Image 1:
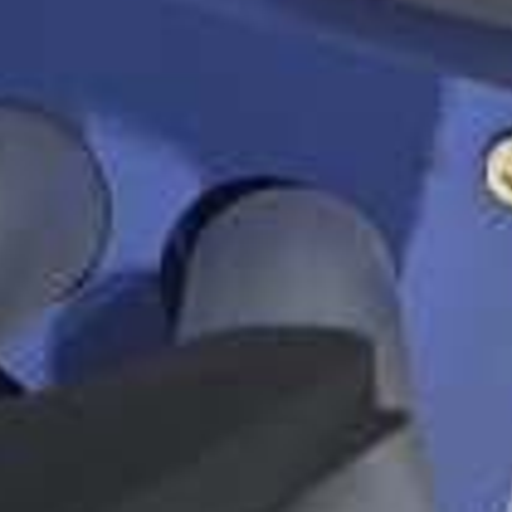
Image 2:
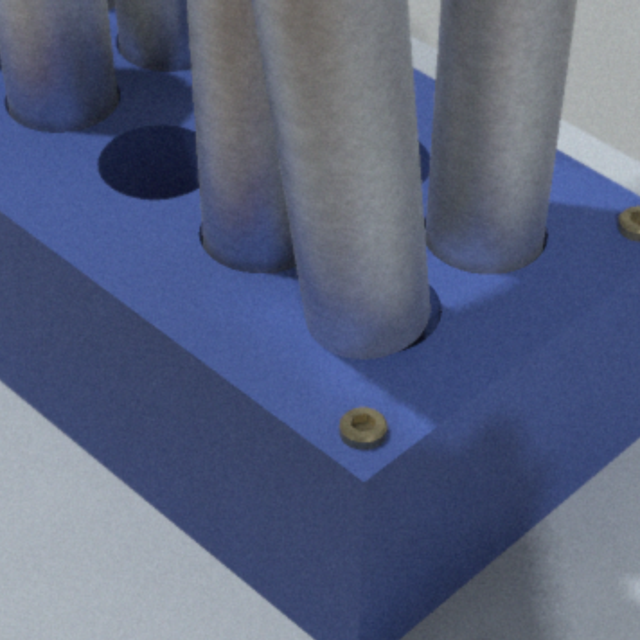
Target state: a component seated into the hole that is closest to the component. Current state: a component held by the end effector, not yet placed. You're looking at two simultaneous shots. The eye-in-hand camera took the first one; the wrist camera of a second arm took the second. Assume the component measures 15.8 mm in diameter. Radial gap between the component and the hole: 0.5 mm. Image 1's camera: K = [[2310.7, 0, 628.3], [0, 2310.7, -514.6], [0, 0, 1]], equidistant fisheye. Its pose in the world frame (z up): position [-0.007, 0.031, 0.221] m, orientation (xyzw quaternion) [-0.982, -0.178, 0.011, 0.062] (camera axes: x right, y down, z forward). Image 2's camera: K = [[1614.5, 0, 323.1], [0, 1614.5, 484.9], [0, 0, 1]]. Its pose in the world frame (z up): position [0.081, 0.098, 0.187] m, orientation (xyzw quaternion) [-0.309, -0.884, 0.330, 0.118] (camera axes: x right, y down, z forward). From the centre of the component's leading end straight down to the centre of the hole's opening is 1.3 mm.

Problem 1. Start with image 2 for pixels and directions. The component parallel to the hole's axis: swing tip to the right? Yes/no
No
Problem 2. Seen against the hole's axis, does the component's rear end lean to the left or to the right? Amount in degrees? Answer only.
5.8° left
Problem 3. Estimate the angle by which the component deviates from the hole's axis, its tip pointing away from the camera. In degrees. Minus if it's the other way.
6.0
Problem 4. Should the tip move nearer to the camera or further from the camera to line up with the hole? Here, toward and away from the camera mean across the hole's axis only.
Further
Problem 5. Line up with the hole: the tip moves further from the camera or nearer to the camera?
Further
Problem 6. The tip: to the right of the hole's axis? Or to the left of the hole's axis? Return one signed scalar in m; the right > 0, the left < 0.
-0.001
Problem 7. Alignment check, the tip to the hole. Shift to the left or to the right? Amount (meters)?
0.001 m right
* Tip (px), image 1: [291, 286]
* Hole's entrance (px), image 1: [265, 282]
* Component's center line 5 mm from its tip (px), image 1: [291, 304]
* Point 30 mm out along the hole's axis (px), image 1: [193, 381]
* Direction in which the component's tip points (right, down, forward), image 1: [-0.14, 0.08, 0.99]
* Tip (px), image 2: [367, 310]
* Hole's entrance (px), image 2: [375, 307]
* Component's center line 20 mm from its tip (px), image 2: [353, 195]
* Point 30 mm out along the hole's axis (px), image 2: [383, 111]
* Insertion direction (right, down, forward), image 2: [0.00, 0.66, 0.75]
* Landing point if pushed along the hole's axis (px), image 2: [367, 318]
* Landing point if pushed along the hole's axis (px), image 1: [293, 283]
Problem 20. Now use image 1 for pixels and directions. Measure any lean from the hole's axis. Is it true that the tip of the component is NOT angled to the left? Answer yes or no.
no
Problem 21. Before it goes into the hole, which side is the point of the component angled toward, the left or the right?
It's angled toward the left.
